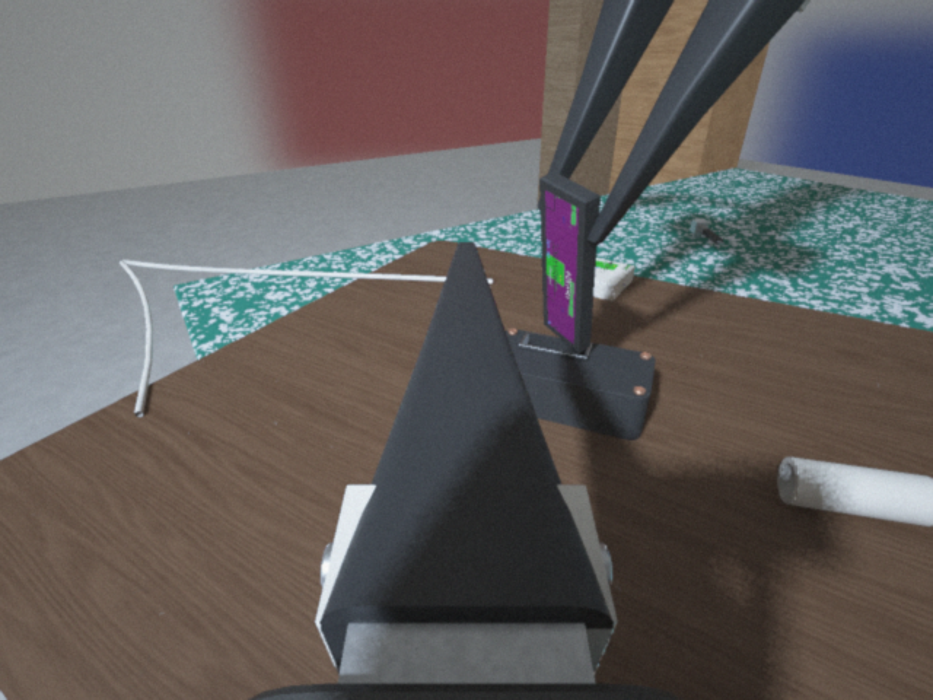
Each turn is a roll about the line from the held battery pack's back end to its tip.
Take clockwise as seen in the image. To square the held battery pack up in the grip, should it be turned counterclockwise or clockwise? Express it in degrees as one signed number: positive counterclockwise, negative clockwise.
0

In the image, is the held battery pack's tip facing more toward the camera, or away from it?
Away
